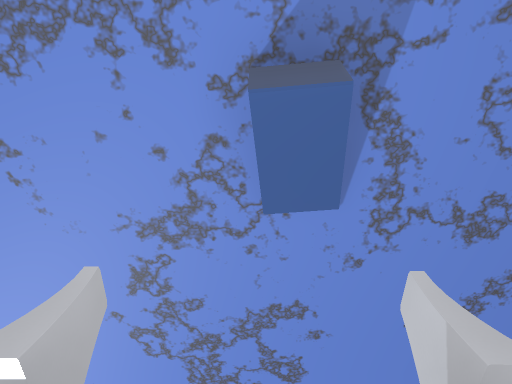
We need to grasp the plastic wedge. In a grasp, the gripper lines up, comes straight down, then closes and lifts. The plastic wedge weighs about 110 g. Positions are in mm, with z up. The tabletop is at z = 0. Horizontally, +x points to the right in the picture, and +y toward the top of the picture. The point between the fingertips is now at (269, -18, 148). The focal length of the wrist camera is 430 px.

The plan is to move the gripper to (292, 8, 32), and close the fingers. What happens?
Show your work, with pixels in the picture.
Open fingertips: (204, 98) and (391, 101)
Their height above the table: 32 mm
Way in: clear.
The fingers overlap it by 11 mm from their tips.
Width at the pads: 54 mm
Once gripped, the pads press on it head-on.
Weight: about 110 g
Center of mass: (298, 130), 25 mm horizontally from the middle of where it's gripped
The pads can hold that.
Answer: It's held firmly, and lifts cleanly.
